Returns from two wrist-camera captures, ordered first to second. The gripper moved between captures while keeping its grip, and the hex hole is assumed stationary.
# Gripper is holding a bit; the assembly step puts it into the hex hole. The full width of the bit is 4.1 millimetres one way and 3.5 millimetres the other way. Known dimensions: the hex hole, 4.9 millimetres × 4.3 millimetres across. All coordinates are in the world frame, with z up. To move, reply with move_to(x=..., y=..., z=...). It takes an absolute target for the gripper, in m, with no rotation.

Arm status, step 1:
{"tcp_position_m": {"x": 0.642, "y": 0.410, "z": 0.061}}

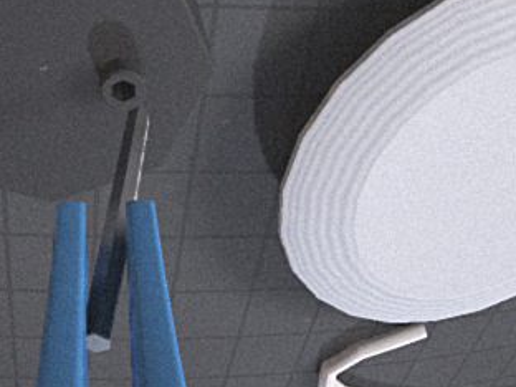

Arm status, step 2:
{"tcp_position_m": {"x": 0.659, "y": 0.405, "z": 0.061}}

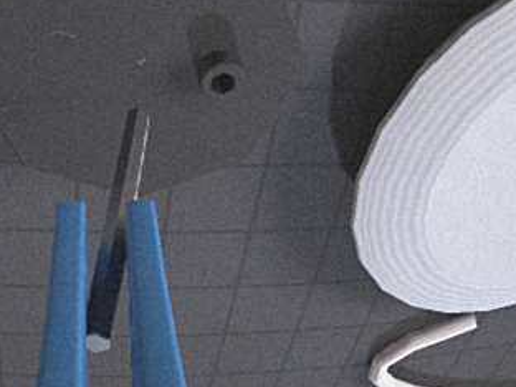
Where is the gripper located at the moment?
{"x": 0.659, "y": 0.405, "z": 0.061}
